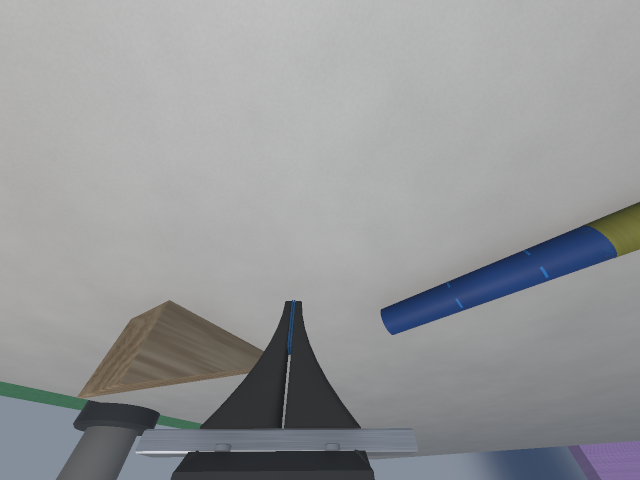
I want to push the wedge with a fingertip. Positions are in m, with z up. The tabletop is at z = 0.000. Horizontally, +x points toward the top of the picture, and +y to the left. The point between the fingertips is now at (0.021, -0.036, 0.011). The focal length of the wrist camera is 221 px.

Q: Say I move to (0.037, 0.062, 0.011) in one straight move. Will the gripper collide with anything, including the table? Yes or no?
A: No

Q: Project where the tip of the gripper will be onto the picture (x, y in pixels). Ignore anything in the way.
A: (89, 286)
